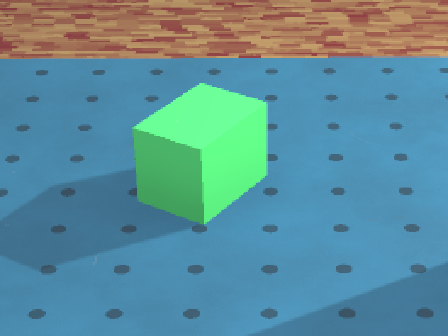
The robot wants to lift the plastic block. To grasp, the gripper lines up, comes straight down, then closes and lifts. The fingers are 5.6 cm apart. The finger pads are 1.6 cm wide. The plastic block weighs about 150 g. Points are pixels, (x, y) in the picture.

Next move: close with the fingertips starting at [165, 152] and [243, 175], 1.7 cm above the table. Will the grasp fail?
No.
